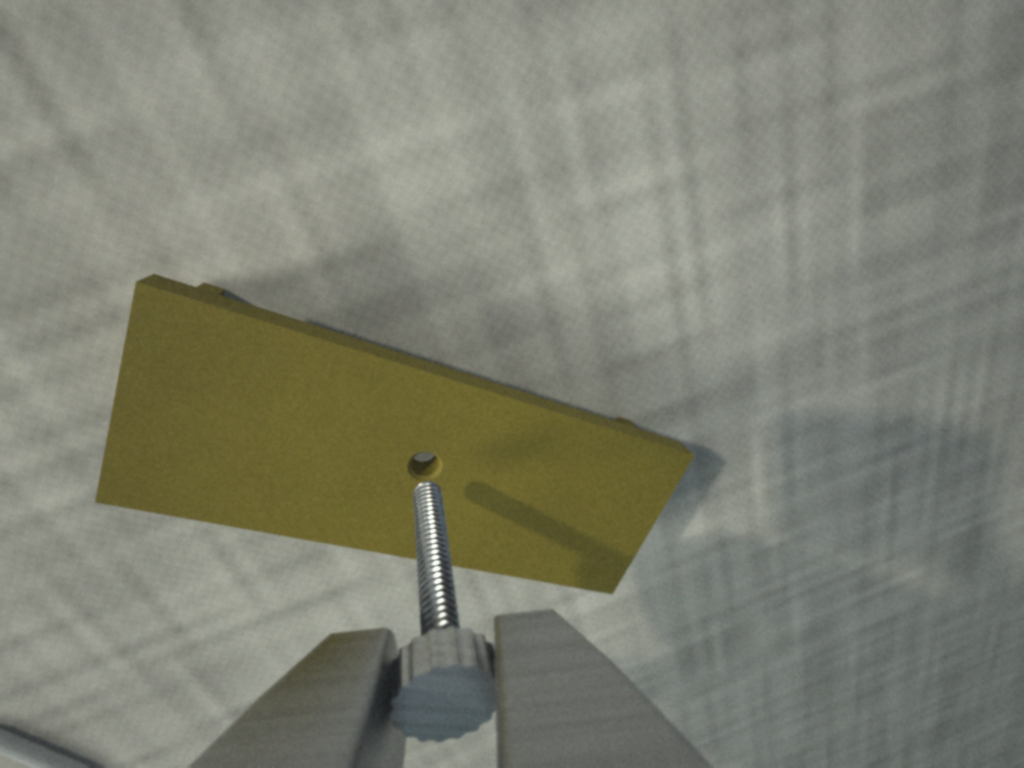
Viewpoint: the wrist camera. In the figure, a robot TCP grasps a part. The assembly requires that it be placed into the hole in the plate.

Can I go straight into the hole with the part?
Yes. It's lined up and straight, so slide it straight in.
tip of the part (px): [427, 491]
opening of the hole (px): [425, 466]
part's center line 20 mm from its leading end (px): [438, 603]
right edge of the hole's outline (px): [439, 464]
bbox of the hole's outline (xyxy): [411, 454, 439, 477]
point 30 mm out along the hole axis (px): [442, 628]
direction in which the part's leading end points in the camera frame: [-0.21, -0.39, 0.90]
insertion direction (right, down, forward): [-0.21, -0.39, 0.90]
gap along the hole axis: 6.9 mm
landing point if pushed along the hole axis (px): [424, 465]
